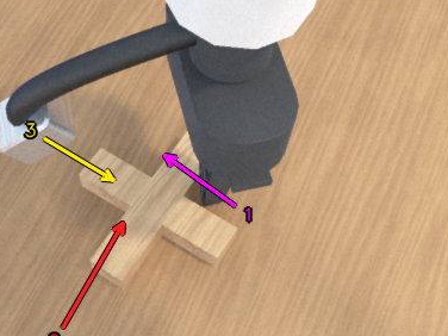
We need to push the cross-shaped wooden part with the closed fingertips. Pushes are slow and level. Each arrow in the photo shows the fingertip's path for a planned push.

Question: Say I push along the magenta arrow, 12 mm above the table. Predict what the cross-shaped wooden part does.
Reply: It slides, and turns counterclockwise by about 30° (seen from above).
